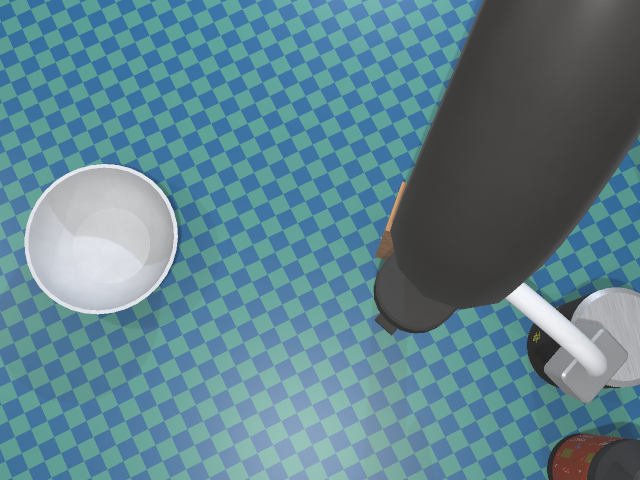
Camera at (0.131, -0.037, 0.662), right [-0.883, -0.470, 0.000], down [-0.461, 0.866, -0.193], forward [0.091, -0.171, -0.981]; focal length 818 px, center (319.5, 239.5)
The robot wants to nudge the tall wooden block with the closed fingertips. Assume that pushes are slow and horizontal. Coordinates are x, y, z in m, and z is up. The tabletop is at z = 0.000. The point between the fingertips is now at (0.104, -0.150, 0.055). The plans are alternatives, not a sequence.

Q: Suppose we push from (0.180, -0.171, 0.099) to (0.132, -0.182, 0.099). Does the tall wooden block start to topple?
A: Yes

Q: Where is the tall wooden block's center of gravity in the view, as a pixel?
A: (397, 225)

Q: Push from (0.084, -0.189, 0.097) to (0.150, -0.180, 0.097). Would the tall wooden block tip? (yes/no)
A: yes
